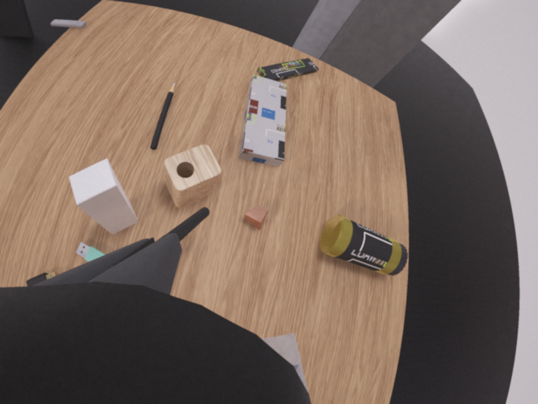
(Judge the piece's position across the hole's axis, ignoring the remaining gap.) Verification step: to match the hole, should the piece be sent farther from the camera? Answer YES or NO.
YES
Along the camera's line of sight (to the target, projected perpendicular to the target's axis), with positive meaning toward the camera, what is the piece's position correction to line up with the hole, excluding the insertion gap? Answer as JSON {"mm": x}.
{"mm": -36.1}
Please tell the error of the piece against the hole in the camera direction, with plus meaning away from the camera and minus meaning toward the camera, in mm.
-36.1 mm
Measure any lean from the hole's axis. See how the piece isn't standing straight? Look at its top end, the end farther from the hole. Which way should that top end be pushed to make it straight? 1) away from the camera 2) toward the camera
1
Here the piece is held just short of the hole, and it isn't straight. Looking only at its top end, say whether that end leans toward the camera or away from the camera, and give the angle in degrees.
Toward the camera, 31°
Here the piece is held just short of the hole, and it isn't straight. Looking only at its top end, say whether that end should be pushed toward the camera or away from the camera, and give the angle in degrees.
Away from the camera, 31°
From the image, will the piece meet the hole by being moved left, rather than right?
Yes
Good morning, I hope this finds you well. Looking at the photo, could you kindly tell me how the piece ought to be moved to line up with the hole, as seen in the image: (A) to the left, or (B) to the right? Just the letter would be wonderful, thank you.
A
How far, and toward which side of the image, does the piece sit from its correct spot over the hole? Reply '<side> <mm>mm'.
right 22.6mm
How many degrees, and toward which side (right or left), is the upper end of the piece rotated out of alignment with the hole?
15° to the left
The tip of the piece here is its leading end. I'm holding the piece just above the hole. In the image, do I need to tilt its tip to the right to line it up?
No
